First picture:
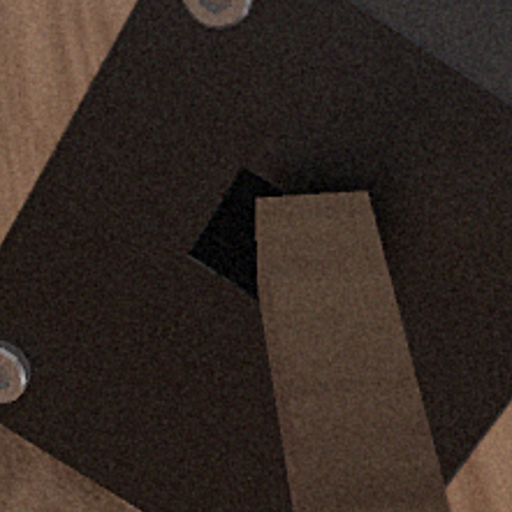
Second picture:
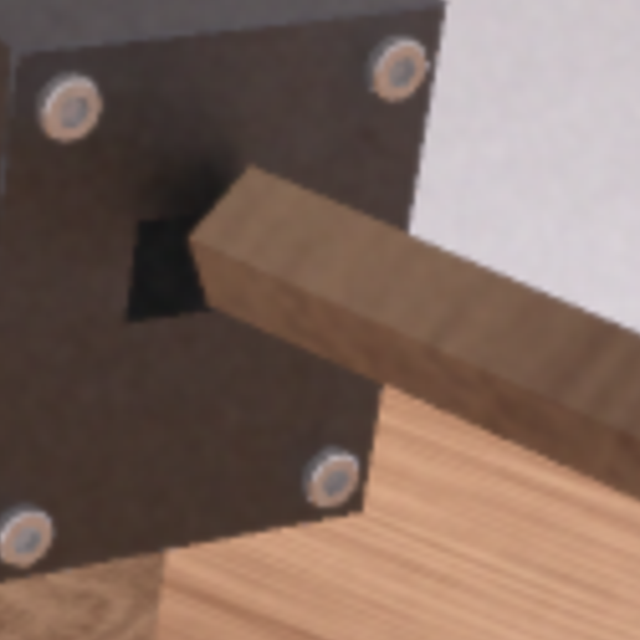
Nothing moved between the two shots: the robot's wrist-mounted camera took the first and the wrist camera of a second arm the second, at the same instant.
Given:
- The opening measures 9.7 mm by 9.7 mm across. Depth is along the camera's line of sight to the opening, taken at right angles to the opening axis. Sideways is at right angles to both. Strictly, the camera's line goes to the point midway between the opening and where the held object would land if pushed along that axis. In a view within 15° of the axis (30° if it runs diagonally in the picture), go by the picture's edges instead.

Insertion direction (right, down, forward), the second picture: [-0.50, -0.50, 0.71]
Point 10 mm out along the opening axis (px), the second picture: (237, 313)

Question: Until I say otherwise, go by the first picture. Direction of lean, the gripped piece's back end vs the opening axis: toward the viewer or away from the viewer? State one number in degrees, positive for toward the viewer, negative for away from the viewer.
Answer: -2

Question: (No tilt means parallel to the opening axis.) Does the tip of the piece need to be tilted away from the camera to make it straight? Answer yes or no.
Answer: yes
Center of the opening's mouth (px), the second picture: (178, 266)
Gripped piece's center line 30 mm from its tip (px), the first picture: (359, 470)

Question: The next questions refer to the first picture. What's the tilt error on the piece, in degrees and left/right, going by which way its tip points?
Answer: 21° left

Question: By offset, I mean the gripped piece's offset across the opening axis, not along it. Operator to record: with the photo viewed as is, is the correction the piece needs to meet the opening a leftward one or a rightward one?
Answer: Leftward
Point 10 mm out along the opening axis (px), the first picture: (236, 287)
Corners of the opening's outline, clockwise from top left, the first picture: (242, 167), (339, 229), (282, 314), (188, 255)

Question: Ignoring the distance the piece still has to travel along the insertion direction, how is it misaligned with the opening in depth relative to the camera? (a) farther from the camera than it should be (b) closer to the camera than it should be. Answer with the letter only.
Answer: b

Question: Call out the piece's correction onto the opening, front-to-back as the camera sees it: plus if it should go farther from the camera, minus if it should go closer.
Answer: +3 mm

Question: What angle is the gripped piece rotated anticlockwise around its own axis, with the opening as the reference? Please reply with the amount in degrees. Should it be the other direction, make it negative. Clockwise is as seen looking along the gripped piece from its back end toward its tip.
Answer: +30

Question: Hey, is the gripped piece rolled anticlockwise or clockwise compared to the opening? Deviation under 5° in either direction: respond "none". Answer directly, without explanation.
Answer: Anticlockwise
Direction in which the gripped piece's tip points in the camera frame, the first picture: [-0.13, -0.60, 0.79]
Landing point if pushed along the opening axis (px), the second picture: (215, 224)
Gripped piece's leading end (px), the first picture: (311, 241)
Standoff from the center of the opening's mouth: 2 mm
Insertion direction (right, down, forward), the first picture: [0.18, -0.42, 0.89]
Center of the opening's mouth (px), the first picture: (262, 242)
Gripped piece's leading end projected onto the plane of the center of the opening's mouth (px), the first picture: (317, 231)
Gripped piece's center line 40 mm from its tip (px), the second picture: (605, 402)
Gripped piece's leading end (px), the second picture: (229, 235)
